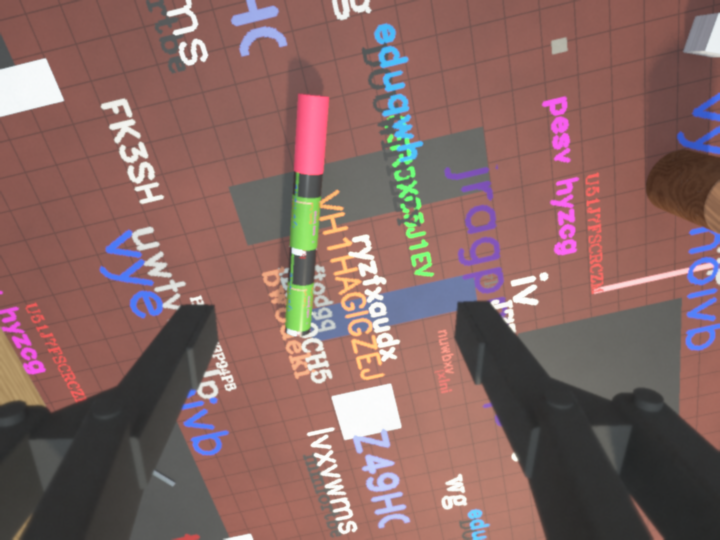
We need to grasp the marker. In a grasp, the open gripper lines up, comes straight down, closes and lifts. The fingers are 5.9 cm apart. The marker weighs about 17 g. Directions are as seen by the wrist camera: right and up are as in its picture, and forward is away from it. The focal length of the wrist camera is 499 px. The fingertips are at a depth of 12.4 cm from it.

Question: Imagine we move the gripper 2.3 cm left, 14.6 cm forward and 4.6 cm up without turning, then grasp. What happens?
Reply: The fingers miss it, and close on air.

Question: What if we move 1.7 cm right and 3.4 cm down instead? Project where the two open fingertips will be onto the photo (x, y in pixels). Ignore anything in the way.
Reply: (285, 461) and (522, 455)

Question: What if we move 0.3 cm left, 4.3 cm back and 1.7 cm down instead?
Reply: (120, 457) and (487, 448)
